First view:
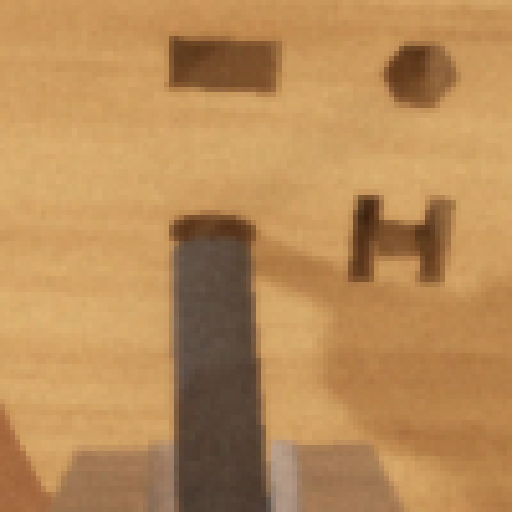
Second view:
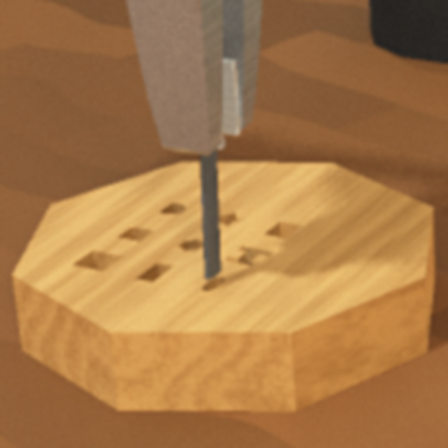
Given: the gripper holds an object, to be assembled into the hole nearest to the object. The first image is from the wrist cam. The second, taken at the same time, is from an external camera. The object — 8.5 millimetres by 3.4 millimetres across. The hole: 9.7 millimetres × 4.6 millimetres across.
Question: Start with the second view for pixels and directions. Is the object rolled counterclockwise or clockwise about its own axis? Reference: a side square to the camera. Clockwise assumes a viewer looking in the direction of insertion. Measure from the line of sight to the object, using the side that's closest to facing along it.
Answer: clockwise

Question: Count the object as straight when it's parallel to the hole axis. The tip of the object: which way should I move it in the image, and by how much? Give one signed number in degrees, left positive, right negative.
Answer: -2°

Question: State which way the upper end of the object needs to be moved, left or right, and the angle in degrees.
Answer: Left, 2 degrees

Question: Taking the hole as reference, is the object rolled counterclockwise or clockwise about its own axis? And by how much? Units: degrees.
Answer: counterclockwise, 4°

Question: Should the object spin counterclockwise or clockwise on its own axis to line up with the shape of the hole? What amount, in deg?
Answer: clockwise, 4°
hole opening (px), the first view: (212, 232)
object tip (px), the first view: (211, 250)
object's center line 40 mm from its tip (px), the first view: (222, 485)
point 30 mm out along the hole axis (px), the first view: (218, 386)
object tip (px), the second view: (213, 273)
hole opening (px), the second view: (213, 284)
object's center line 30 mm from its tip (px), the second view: (209, 178)
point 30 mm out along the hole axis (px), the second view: (205, 189)
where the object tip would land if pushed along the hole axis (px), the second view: (213, 284)
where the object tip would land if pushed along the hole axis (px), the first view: (210, 234)
